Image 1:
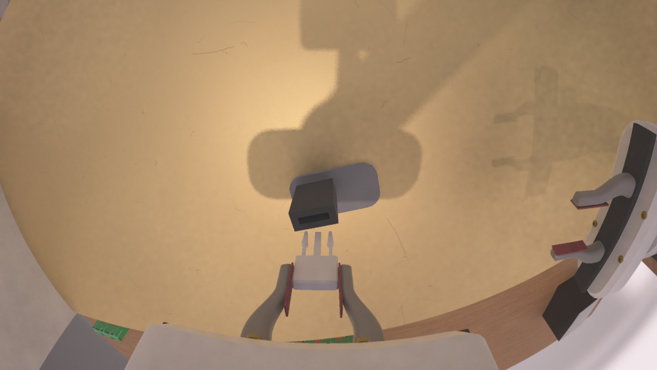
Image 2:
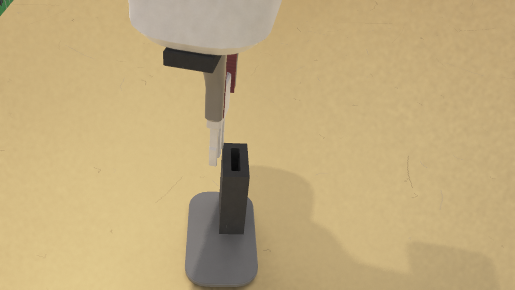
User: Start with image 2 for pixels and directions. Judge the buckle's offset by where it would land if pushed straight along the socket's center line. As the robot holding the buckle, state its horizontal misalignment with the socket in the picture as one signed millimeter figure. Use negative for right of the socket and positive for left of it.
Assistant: +10.7 mm
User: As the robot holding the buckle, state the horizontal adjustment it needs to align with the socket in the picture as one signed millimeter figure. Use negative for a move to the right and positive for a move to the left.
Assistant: -10.7 mm
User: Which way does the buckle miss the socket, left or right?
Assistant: left
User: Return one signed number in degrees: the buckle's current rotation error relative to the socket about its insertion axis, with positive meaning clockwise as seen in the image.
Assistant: 12.9
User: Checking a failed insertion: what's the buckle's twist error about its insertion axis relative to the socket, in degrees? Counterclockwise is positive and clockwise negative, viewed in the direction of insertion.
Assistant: -12.9°
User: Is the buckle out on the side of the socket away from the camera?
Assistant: No
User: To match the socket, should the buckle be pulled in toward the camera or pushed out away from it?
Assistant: Pushed out
